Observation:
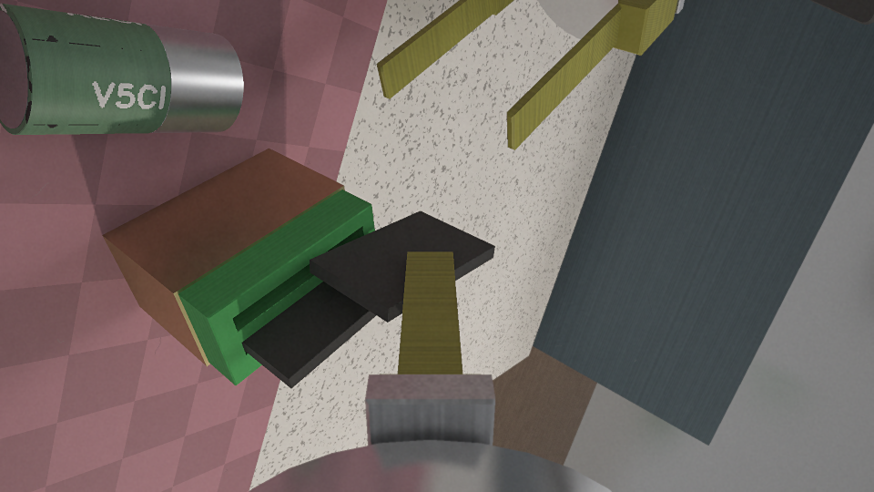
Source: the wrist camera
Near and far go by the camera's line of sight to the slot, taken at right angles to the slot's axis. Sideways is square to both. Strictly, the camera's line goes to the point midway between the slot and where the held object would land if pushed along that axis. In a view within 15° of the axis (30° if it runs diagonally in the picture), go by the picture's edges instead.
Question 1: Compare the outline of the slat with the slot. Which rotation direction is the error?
Clockwise
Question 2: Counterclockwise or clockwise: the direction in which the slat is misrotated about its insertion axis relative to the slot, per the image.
clockwise
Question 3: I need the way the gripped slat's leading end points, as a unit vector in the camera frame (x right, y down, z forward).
[-0.75, -0.37, 0.54]
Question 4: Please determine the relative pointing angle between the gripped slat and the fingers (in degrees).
50
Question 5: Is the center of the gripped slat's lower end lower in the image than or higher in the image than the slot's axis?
higher
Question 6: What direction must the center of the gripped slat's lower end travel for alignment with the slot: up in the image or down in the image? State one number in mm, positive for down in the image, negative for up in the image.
+23
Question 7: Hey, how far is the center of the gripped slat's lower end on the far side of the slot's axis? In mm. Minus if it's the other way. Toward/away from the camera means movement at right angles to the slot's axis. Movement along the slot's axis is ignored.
+19
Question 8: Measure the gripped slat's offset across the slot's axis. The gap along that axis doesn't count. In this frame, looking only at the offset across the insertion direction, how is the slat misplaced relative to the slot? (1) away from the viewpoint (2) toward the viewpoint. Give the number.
1
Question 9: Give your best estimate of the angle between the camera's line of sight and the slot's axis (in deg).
51
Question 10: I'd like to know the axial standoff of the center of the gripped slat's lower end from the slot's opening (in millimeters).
2
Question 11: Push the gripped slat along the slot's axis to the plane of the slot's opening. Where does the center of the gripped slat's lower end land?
[365, 236]
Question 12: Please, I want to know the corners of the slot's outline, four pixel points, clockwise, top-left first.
[232, 318], [362, 226], [364, 239], [237, 331]
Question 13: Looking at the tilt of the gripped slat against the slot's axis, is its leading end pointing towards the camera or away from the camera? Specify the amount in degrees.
3 degrees away
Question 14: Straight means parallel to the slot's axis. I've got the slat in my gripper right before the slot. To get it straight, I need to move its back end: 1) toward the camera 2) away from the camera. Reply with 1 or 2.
2
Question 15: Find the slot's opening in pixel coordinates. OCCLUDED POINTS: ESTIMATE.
[305, 275]
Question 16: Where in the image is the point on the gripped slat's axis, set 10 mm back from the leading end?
[388, 248]
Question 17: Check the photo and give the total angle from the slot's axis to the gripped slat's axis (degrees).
3
